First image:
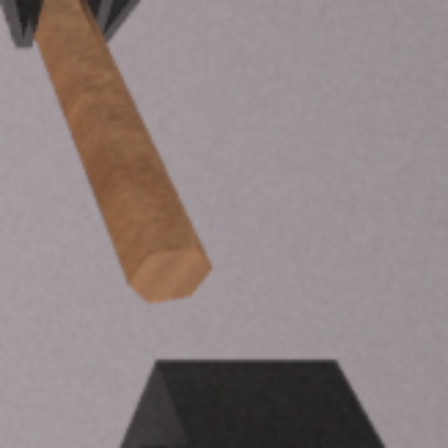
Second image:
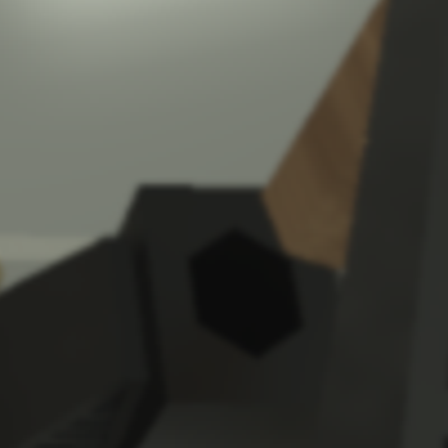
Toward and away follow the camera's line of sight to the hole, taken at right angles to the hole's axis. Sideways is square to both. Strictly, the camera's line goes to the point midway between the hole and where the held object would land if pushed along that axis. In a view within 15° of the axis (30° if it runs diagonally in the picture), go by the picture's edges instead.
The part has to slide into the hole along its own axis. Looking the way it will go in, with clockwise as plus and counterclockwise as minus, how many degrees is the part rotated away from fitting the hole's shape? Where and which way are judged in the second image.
-14°
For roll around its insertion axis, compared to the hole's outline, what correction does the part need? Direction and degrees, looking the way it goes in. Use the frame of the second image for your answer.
Clockwise 14°
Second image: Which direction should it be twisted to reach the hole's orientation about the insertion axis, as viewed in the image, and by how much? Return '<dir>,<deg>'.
clockwise,14
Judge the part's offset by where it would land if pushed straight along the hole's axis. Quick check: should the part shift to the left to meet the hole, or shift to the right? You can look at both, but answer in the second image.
It should shift to the left.
